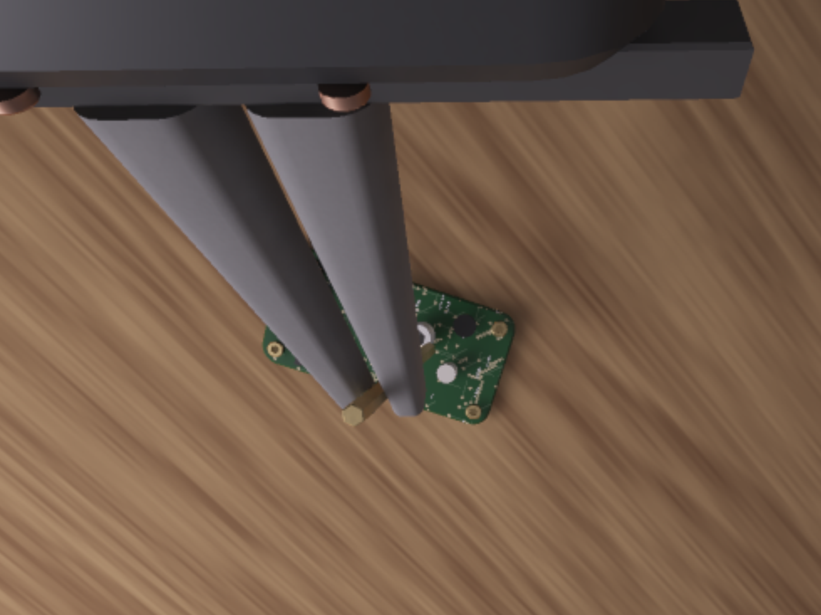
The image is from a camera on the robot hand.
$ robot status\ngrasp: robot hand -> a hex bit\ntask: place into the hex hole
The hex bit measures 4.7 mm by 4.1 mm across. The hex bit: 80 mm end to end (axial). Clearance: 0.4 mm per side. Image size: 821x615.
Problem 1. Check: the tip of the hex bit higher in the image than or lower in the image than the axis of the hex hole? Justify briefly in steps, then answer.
Leading end at (429, 348), hex hole at (417, 338)
Gap along the axis ≈ 0.2 mm
Pushed straight in, it lands at (429, 348)
Its miss has a component of 10.5 px toward the bottom of the picture
Scale that way ≈ 3.03 px/mm
Offset = 10.5 / 3.03 = 3.5 mm
Final answer: lower
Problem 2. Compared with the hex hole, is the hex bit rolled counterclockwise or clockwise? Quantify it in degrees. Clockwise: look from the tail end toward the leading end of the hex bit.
Unclear from this view: probably between 3° counterclockwise and 31° counterclockwise. I'd look again from closer, or from another side.
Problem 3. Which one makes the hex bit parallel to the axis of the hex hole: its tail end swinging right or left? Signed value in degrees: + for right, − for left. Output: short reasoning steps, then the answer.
Leading end at (429, 348)
50 mm back along its center line: (391, 381)
If it were straight, that would be at (391, 381)
The difference has a component of 0.0 px right
At about 4.11 px/mm, that's 0.0 / 4.11 = 0.0 mm
Its tail end leans asin(0.0 / 50) = 0° that way
Final answer: 0
